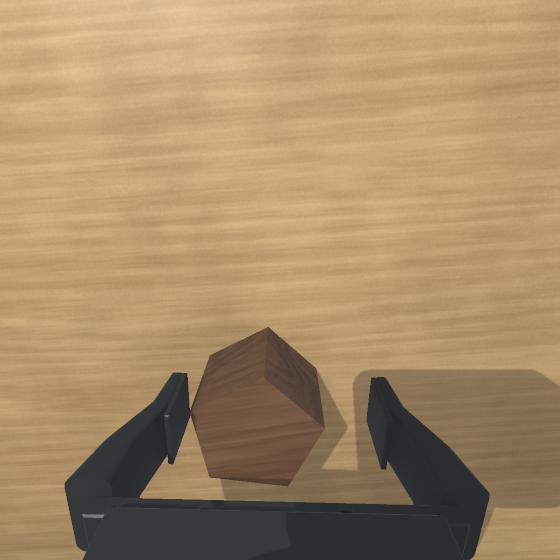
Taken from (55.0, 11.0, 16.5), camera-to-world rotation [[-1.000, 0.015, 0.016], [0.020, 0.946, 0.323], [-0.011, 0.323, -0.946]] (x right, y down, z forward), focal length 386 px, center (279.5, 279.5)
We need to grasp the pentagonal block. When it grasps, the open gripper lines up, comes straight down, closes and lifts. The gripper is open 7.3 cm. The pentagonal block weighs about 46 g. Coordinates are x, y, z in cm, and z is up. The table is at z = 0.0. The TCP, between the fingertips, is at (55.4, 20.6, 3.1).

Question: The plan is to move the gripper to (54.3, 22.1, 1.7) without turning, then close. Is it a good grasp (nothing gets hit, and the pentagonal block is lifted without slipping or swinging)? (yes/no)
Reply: no

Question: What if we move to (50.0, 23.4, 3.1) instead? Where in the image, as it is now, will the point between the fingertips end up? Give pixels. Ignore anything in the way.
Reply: (405, 451)
